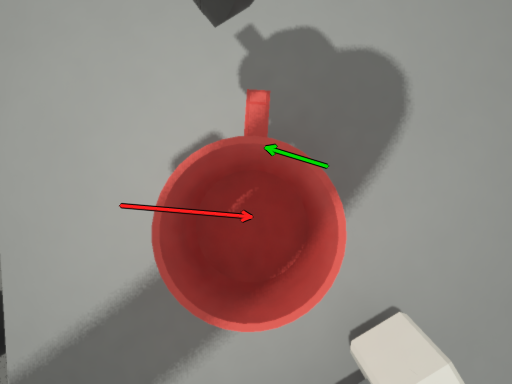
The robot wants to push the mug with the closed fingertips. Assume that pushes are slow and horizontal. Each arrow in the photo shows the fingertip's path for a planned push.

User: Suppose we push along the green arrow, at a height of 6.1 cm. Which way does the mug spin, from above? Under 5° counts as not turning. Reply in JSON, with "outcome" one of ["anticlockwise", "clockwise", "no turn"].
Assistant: {"outcome": "anticlockwise"}
